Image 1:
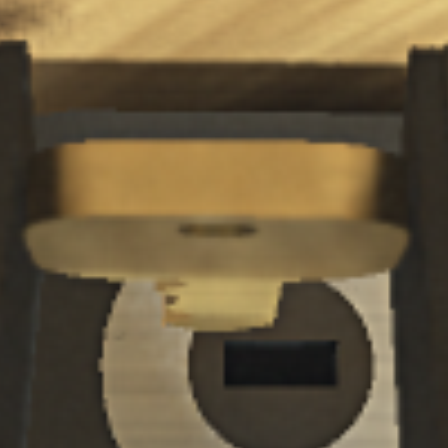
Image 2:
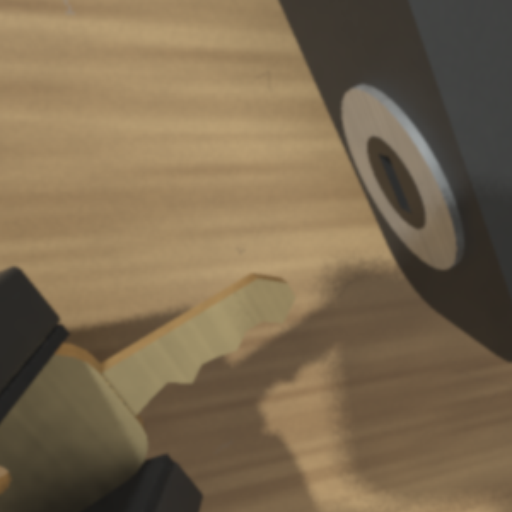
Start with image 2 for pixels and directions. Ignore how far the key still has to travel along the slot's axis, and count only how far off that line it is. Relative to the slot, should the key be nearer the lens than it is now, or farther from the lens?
Nearer

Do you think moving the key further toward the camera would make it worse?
No

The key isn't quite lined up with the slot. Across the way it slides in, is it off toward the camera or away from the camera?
away

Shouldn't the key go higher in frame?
Yes

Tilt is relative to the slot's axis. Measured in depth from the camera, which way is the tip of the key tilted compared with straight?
Away from the camera
